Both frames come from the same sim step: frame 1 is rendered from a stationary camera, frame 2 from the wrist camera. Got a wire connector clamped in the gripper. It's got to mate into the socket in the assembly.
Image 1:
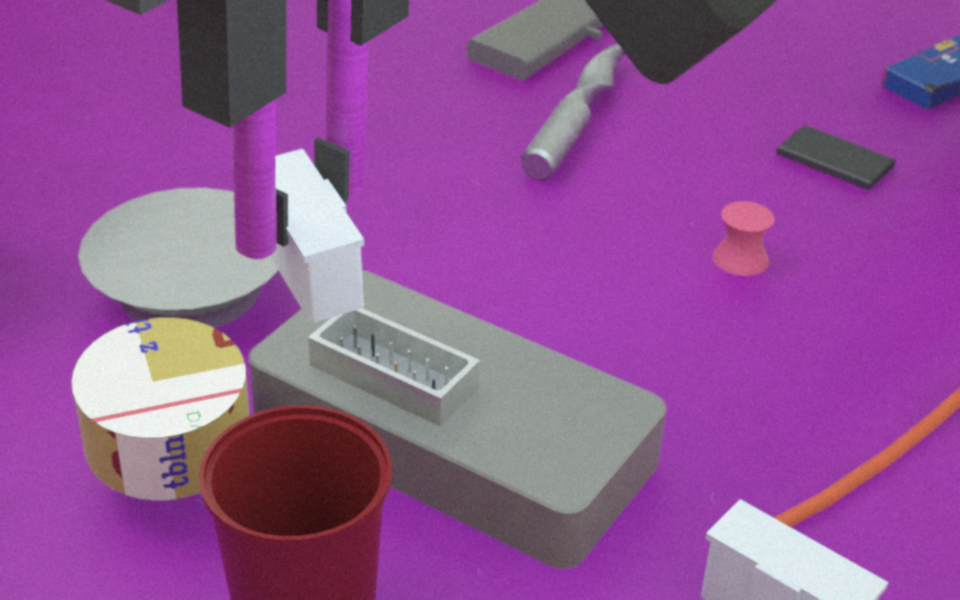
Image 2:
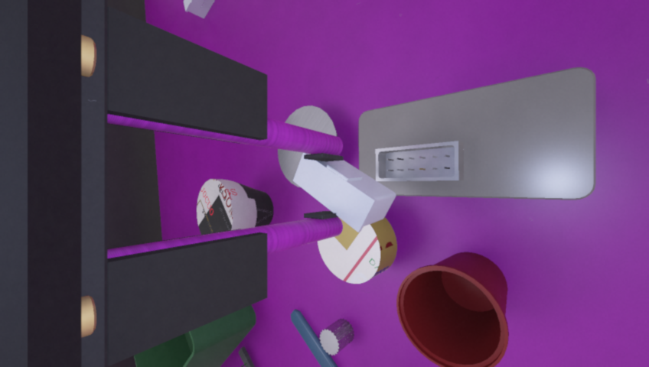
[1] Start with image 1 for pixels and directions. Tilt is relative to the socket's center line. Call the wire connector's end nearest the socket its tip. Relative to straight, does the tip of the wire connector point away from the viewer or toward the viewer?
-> away
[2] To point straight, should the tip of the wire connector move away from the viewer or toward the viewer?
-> toward
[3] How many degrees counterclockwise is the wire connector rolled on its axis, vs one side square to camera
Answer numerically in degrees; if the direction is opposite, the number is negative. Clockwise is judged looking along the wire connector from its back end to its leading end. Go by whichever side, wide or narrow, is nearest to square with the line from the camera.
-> 18
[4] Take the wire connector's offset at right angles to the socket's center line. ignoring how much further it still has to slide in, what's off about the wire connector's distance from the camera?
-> it's too far
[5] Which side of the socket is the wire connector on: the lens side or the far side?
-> the far side
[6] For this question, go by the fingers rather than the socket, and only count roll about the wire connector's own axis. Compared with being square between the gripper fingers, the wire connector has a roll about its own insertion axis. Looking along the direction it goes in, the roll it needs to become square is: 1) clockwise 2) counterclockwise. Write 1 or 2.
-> 2
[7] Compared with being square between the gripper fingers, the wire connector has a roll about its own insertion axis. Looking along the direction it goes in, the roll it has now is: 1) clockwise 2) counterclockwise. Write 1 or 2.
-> 1
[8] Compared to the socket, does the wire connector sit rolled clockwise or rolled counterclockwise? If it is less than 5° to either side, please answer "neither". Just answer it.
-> clockwise
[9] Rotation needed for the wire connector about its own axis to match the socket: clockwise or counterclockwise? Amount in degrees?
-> 31° counterclockwise
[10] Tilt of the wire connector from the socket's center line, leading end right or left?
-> right
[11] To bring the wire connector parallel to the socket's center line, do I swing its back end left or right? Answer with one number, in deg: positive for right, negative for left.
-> 2
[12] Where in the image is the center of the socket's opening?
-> [393, 348]
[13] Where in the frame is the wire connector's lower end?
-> [309, 270]
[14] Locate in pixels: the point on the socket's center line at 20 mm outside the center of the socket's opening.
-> [392, 288]
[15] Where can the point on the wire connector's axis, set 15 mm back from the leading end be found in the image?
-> [305, 224]
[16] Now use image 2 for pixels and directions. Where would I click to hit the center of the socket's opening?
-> [412, 163]
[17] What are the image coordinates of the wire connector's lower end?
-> [357, 185]
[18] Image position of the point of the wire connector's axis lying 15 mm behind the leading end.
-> [339, 188]
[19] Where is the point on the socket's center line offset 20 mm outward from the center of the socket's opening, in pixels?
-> [396, 161]
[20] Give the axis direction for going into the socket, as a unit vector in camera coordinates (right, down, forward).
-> [0.64, -0.02, 0.76]
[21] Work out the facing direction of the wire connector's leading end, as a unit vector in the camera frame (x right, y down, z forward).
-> [0.63, -0.08, 0.77]
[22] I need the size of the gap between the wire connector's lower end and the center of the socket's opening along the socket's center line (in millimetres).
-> 24.9
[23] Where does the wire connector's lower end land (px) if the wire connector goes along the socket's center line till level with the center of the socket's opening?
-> [381, 184]
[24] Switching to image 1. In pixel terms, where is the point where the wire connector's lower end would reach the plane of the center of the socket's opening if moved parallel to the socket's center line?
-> [313, 345]
